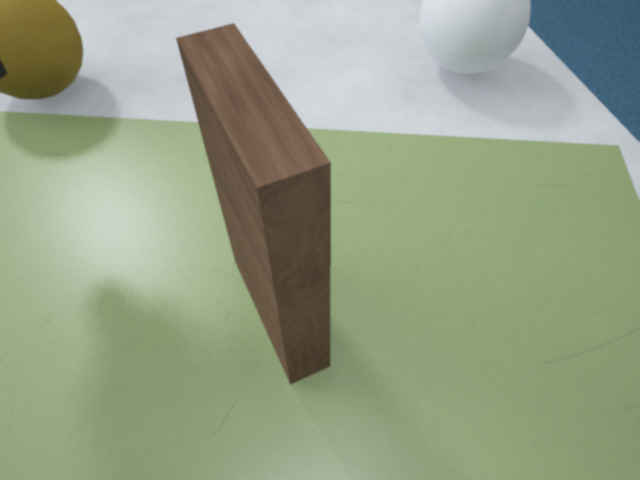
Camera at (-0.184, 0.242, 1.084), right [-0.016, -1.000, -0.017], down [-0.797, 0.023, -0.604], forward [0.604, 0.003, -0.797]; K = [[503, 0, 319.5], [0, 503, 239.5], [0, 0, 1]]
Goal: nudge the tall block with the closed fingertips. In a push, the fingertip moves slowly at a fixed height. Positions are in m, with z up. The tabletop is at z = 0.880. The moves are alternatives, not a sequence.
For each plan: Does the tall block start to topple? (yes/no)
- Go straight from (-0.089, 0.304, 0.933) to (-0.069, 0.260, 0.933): yes
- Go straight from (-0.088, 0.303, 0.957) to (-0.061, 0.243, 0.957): yes
